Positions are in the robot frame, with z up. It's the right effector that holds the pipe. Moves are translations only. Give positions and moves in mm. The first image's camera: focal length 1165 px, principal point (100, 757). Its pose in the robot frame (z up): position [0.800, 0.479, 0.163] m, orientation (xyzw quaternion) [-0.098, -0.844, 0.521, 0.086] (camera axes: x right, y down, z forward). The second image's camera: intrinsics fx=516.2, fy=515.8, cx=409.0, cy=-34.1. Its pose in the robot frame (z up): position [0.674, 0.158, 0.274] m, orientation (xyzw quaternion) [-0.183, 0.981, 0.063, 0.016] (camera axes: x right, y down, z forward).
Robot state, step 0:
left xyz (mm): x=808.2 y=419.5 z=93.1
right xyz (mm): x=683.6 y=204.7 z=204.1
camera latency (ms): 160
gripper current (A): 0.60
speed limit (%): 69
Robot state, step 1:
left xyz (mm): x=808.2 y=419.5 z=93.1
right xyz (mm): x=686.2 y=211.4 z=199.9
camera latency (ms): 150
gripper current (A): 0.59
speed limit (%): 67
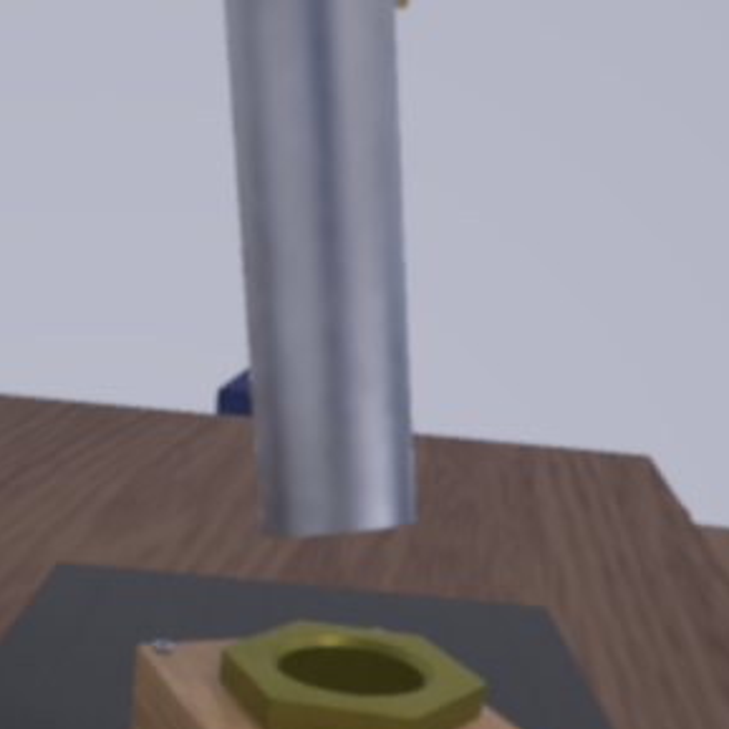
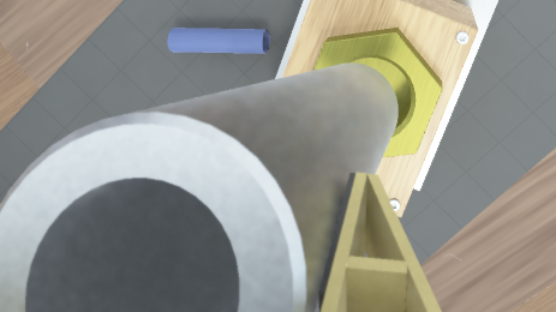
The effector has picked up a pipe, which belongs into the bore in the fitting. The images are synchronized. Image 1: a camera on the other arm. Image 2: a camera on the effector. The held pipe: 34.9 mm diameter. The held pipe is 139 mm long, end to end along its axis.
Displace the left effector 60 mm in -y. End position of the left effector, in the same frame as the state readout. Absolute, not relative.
x=808.2 y=359.5 z=93.1
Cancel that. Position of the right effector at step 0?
x=683.6 y=204.7 z=204.1
